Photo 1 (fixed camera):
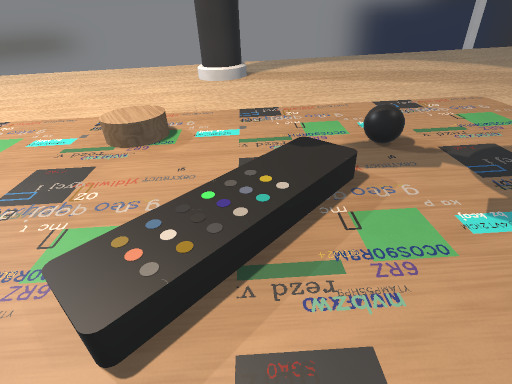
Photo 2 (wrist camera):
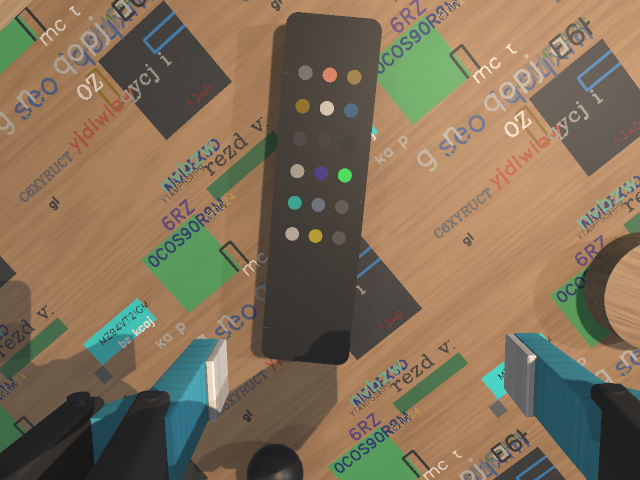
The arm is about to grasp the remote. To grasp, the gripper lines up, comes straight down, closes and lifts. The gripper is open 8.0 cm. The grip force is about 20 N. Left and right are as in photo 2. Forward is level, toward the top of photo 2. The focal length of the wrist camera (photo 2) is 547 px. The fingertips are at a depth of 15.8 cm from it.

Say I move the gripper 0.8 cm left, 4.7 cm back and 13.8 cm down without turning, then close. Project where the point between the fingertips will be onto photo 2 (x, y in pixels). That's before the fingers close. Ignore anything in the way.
(331, 350)

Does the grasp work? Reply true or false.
true
